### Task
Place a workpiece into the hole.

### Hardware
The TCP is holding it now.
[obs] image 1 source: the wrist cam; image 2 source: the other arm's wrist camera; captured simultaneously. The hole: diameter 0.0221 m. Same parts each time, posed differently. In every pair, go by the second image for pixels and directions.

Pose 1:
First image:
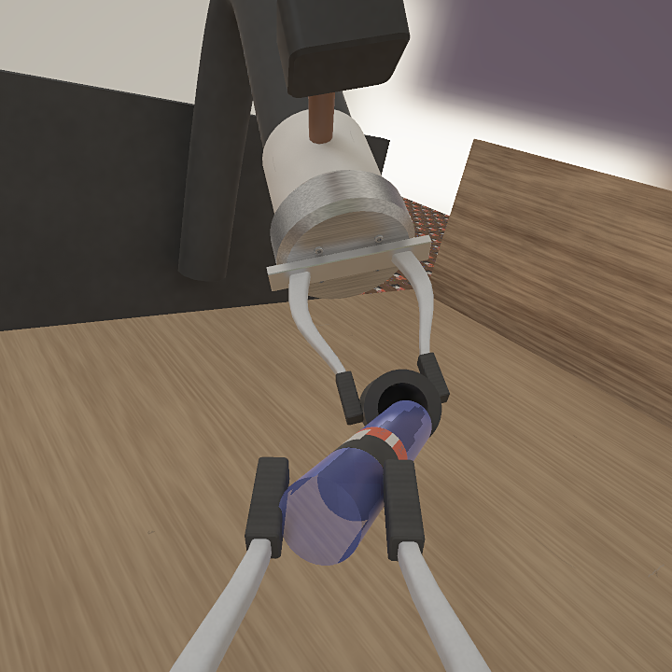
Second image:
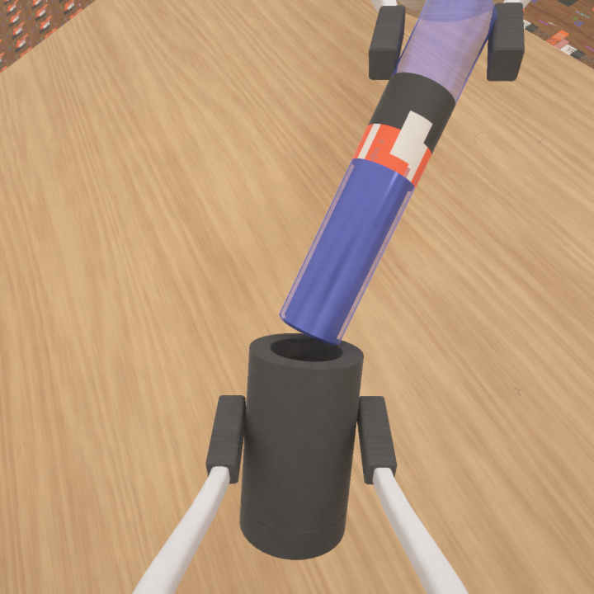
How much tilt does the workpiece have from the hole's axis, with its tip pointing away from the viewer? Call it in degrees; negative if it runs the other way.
-7
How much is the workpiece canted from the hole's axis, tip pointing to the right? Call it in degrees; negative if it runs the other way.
-21
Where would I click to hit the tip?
(307, 331)

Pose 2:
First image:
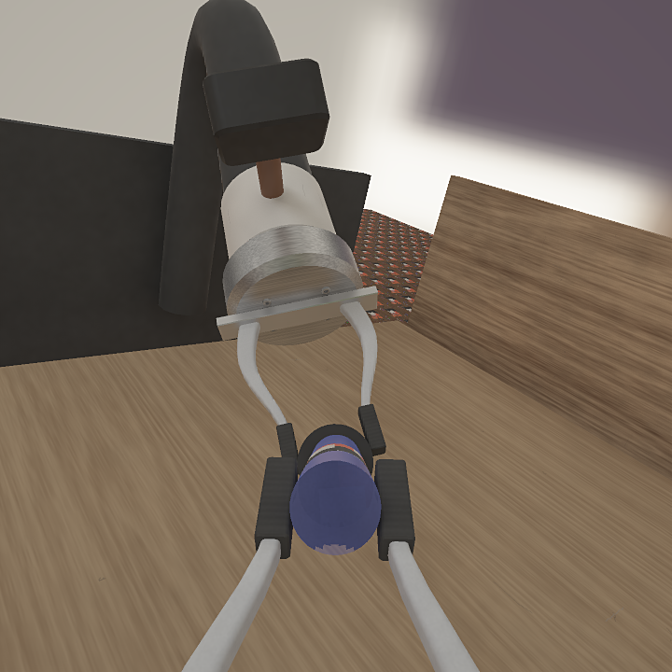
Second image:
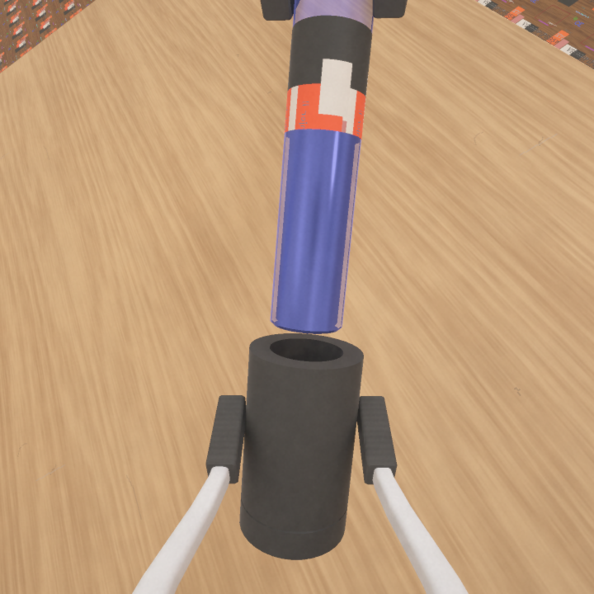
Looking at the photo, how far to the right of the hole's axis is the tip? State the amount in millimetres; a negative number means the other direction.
-1
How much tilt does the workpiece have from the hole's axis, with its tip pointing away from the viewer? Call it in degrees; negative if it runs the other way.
-2
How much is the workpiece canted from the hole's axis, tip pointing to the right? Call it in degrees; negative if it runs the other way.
0
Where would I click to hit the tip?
(305, 325)
